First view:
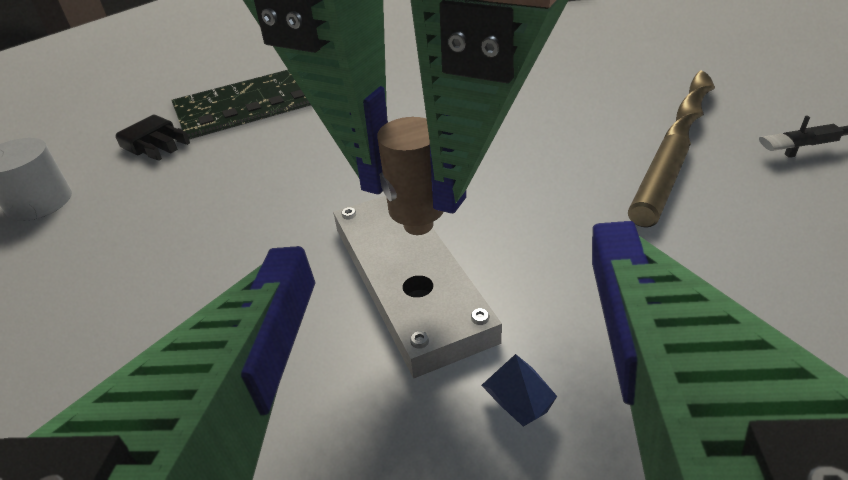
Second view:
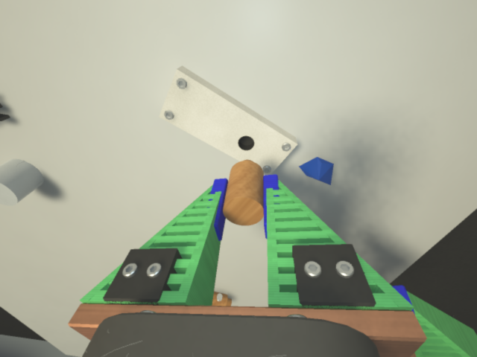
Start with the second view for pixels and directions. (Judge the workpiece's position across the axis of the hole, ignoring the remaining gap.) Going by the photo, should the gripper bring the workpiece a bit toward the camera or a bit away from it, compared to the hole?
A bit away from the camera, 0.9 mm.
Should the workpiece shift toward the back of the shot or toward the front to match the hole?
Toward the back
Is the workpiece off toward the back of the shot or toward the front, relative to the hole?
Toward the front
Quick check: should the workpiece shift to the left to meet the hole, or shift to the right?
It should shift to the left.
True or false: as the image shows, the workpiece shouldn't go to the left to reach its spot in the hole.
False
